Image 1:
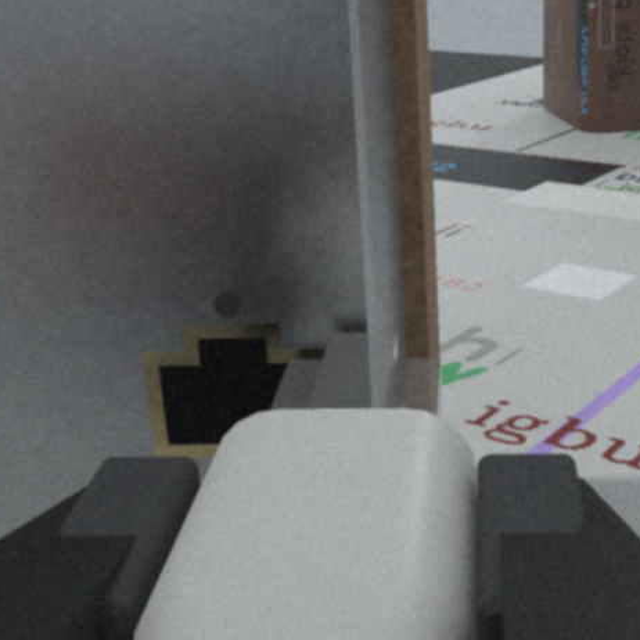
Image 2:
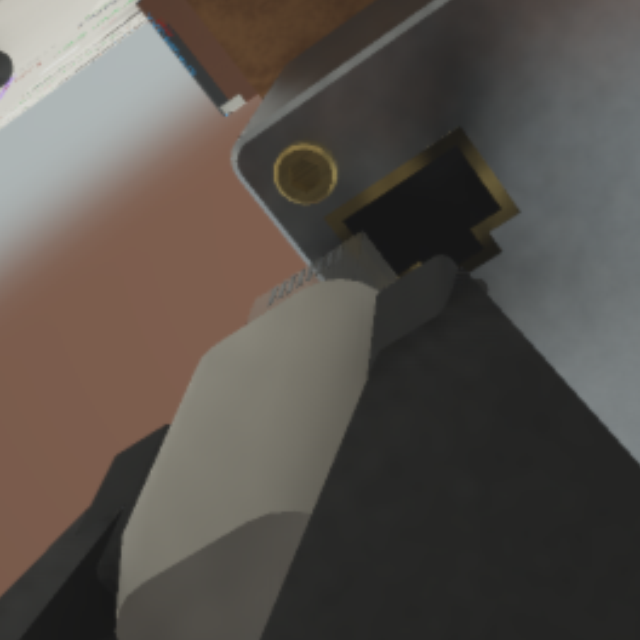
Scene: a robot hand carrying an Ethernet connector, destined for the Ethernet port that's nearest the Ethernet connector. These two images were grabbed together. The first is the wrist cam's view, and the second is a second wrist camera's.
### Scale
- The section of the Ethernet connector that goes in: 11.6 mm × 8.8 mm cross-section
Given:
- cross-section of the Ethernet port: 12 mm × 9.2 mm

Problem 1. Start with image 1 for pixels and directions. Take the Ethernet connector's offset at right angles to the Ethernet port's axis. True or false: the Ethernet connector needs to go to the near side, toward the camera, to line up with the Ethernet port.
False

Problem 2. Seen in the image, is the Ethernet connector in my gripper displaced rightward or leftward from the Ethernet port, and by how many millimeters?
Rightward, 9.4 mm

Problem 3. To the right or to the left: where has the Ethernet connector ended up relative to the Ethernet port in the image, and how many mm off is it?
To the right, 9.4 mm
